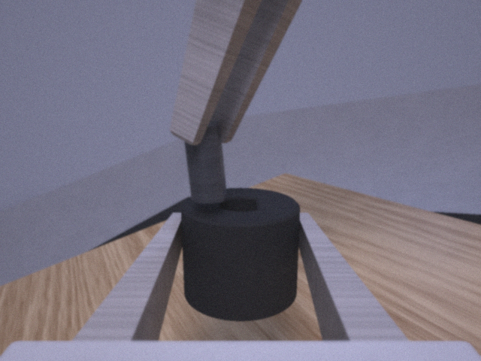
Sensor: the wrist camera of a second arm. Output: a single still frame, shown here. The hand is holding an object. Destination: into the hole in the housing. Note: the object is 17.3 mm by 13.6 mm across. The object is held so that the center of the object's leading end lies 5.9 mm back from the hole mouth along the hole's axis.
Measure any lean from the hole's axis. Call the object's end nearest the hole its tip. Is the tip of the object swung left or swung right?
It's swung right.

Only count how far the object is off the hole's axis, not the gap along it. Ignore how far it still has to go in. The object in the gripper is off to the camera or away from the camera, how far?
To the camera, 8.9 mm.

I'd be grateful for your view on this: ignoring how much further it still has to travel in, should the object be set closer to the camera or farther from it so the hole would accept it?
farther

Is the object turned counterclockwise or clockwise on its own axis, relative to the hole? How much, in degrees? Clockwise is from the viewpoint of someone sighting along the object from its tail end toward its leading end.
Clockwise, 2°

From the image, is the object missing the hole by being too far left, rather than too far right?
Yes

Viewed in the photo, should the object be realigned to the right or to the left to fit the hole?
Right
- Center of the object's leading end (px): (213, 196)
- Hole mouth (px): (242, 203)
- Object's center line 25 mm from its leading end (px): (206, 134)
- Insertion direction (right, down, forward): [0.00, 0.97, 0.25]
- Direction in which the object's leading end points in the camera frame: [0.09, 0.96, 0.26]
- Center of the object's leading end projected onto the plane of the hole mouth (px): (213, 210)
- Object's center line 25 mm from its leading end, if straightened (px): (212, 133)
